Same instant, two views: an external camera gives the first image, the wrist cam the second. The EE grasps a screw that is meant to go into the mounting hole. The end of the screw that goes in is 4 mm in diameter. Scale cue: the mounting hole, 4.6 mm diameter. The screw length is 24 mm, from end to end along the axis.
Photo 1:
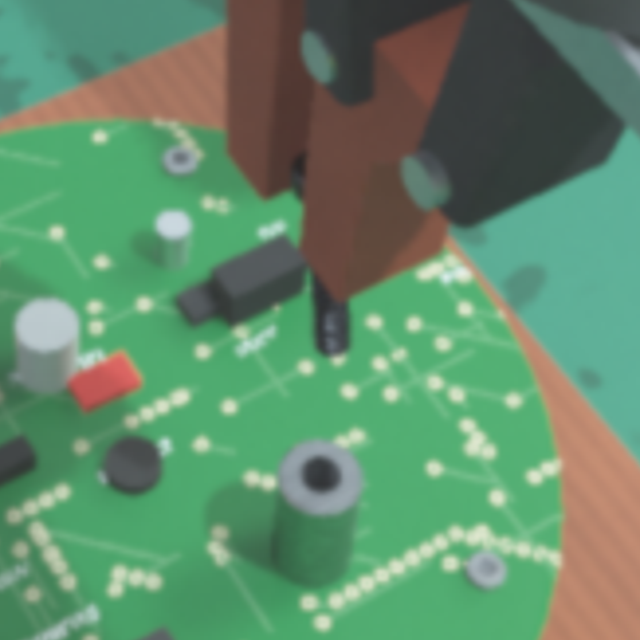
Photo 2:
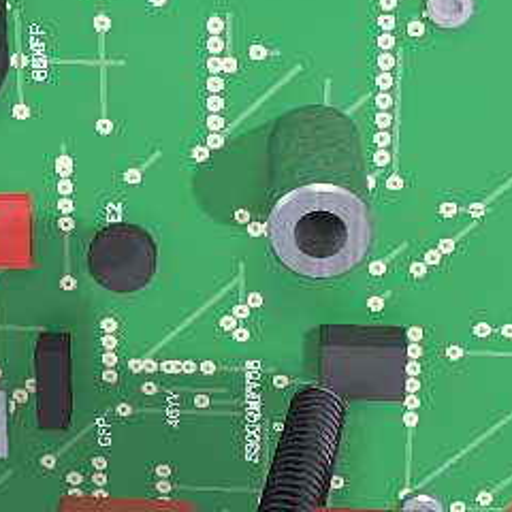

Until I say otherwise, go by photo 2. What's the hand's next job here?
Tilt the screw's tail end 12° to the right, pivoting on its tip. Move the screw 0.8 mm to the right. Then slide it straight in.
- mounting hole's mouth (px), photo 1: (320, 474)
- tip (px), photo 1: (332, 345)
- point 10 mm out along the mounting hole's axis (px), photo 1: (327, 422)
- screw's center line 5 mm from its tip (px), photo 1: (330, 308)
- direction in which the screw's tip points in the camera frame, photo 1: [0.07, 0.84, 0.54]
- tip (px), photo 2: (318, 408)
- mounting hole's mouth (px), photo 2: (320, 234)
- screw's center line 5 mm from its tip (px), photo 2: (305, 457)
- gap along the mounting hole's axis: 22.5 mm
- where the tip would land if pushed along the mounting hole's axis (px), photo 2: (310, 231)
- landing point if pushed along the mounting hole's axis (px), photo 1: (318, 467)
